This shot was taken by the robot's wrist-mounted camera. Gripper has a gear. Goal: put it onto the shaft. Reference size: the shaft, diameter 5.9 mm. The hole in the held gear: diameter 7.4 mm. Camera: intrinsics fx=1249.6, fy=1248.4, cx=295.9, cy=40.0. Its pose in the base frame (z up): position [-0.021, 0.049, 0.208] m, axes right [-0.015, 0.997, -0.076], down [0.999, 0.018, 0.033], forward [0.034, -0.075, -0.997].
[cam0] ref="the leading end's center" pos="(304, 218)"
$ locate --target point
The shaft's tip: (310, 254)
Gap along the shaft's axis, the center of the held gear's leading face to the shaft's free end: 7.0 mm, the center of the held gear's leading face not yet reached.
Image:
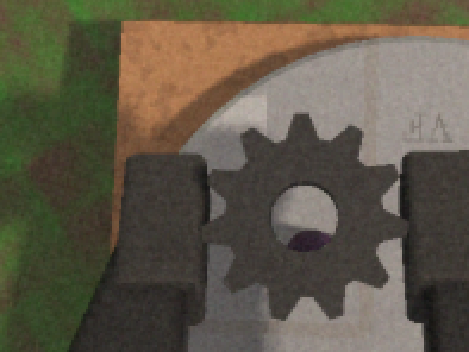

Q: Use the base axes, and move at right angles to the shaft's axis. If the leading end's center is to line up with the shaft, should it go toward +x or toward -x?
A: +x

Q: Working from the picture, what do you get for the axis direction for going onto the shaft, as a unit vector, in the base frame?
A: [0.20, 0.00, -0.98]

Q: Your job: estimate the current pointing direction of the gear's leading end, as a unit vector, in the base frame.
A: [0.20, -0.06, -0.98]

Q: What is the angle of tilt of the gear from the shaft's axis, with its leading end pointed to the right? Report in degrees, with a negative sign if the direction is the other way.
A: -4

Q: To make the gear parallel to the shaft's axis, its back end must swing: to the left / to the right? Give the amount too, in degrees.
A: Left, 4°

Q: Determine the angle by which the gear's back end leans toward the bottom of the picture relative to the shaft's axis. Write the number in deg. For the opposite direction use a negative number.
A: 0

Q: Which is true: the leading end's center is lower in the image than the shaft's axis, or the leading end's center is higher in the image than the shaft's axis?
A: Higher

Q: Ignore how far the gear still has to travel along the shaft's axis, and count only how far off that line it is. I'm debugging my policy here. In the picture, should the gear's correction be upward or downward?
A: Downward

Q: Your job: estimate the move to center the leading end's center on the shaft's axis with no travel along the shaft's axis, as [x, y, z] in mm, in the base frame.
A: [3.9, 0.4, 0.8]

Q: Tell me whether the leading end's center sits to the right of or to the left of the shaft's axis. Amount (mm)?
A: 0 mm

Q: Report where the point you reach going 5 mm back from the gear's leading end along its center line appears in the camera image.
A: (304, 217)

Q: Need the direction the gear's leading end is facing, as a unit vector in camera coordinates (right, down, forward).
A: [0.01, 0.17, 0.99]

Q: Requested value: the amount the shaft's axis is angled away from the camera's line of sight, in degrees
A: 3°

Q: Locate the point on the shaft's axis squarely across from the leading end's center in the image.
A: (306, 254)

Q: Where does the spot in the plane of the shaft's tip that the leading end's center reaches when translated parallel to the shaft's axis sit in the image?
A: (308, 220)

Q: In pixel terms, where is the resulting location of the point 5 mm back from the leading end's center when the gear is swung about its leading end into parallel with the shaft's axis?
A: (301, 217)

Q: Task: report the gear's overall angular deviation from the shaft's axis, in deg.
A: 4°
